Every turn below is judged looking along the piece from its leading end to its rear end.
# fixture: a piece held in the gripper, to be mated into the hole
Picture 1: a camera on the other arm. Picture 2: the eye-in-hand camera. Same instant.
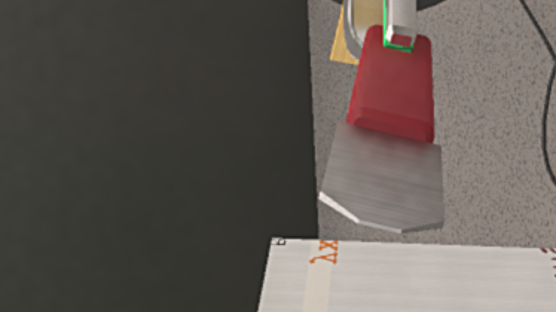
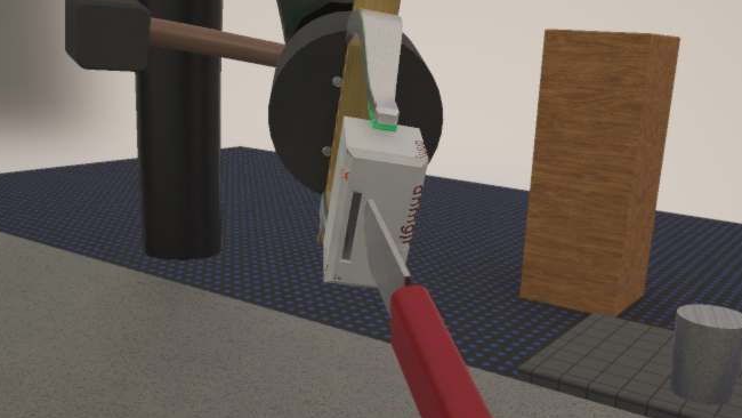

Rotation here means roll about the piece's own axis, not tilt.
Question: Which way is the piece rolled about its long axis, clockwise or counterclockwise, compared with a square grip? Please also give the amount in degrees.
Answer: 1° counterclockwise
